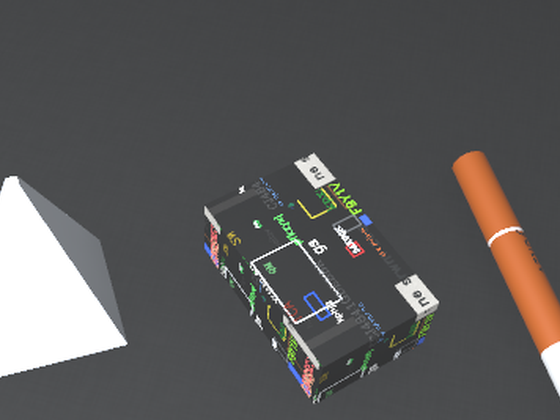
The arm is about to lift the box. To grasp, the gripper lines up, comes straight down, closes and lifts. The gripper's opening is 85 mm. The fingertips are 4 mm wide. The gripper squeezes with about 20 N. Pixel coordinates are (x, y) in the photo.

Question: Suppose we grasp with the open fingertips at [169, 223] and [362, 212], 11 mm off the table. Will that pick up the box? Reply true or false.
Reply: false
